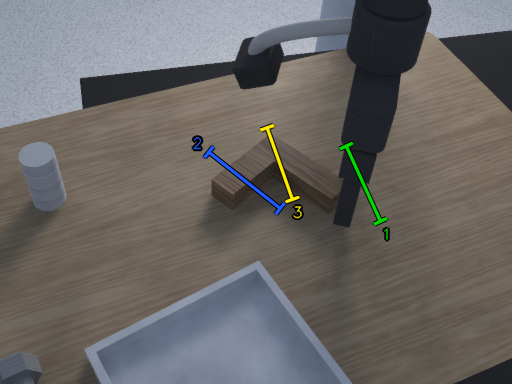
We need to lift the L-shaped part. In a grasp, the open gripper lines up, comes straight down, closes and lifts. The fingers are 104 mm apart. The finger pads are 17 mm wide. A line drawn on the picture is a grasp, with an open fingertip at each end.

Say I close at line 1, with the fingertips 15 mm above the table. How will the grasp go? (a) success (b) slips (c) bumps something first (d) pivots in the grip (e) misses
e
